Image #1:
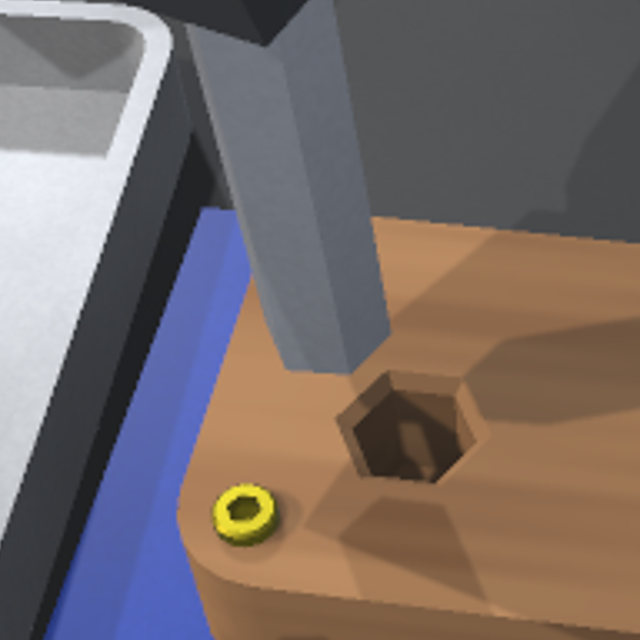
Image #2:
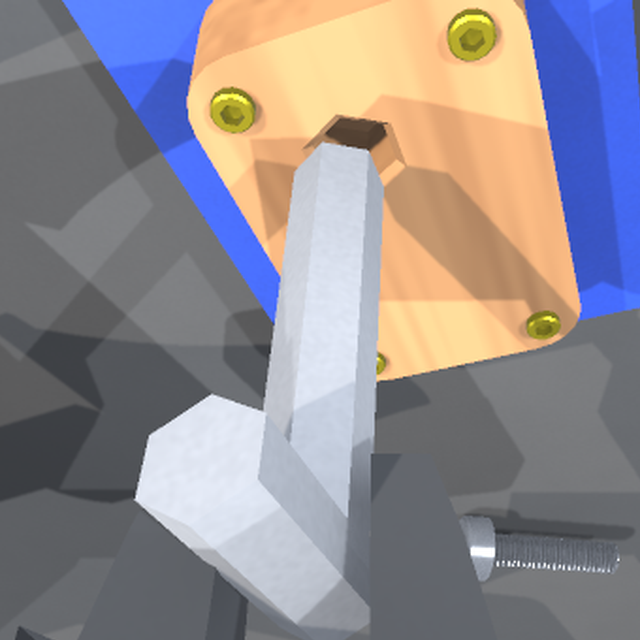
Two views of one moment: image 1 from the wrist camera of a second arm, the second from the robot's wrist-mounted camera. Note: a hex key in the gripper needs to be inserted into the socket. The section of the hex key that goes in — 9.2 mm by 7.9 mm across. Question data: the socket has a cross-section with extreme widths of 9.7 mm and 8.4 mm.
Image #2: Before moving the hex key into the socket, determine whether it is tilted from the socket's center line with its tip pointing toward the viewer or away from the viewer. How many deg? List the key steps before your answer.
If it were straight, the hex key would be seen about 39° from end-on
It's seen about 38° from end-on
Its back end leans 39 - 38 = 1° toward the viewer, so its tip points away from the viewer
Answer: 1° away

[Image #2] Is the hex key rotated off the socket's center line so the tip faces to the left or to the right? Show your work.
Tip at (339, 175)
30 mm back along its center line: (319, 412)
If it were straight, that would be at (335, 416)
The difference has a component of 15.8 px to the left
At about 12.2 px/mm, that's 15.8 / 12.2 = 1.3 mm
Its back end leans asin(1.3 / 30) = 2° that way, so its tip points to the right
Answer: Right

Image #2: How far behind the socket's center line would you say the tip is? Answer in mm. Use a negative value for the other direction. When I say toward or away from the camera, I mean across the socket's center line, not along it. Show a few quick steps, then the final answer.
Image #2: tip at (339, 175), socket at (355, 158)
Image #1: tip at (329, 333), socket at (413, 426)
Let g be the gap along the axis, d the offset away from image #2's camera, and s the offset to the right in image #2
s ≈ -1.6 mm
In image #2 it looks 1.7 mm out along the axis: 0.61 g + 0.79 d + 0.01 s = 1.7
In image #1 it looks 7.3 mm out along the axis: 0.61 g - 0.47 d + 0.64 s = 7.3
Solving: g = 9.6 mm, d = -5.2 mm
Answer: -5.2
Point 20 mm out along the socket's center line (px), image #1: (393, 243)
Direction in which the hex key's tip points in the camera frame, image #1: [0.03, 0.58, 0.81]
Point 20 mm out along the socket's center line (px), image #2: (354, 288)
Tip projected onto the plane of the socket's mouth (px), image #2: (340, 117)
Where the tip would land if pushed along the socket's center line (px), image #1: (342, 415)
